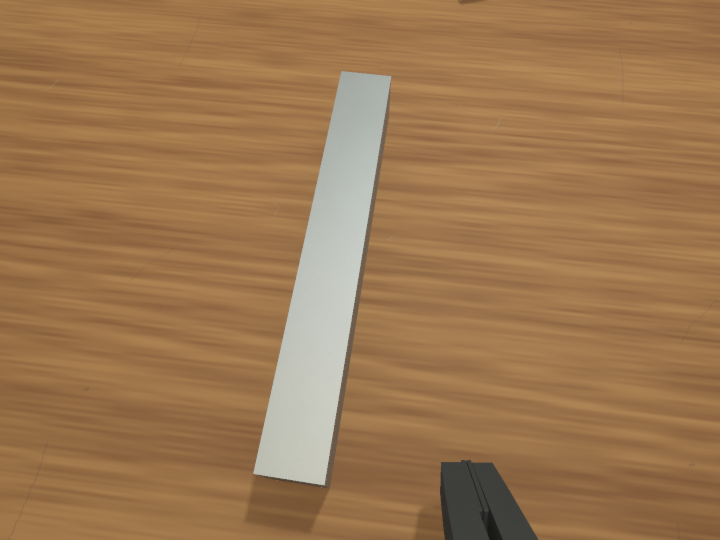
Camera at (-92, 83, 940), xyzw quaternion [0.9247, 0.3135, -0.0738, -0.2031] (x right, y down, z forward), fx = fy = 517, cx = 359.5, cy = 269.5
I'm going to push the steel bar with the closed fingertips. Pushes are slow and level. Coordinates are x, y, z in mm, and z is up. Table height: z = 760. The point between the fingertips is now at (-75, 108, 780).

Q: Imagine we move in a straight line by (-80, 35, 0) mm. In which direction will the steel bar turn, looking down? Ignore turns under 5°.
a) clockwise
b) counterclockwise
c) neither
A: a
